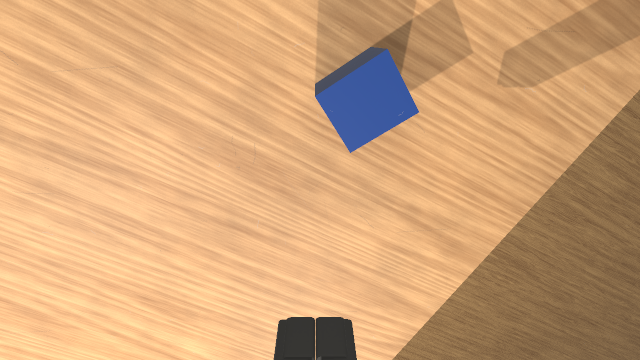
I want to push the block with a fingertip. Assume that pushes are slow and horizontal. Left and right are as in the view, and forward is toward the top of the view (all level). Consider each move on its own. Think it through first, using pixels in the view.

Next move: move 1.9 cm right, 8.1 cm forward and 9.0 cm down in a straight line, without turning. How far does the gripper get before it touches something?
Path of the gripper's tip: (315, 338) to (349, 80)
Height above the table: 15.4 cm to 6.4 cm
Nothing is in the way.
Answer: All the way

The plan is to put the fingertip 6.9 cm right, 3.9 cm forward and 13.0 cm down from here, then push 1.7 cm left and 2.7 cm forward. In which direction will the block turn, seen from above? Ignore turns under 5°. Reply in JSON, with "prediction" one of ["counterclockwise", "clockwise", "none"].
Center of mass: (361, 96)
Path: (412, 136) to (391, 96)
Looking along the push, its line passes 1.7 cm right of the center of mass.
Pushing on the right turns it counterclockwise.
Answer: {"prediction": "counterclockwise"}

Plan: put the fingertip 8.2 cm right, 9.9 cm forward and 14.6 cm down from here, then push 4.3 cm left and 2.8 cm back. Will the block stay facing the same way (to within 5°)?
Center of mass: (361, 96)
Path: (436, 42) to (369, 85)
The line of the push goes through the center of mass.
That leaves almost no lever to turn it.
Answer: Yes.
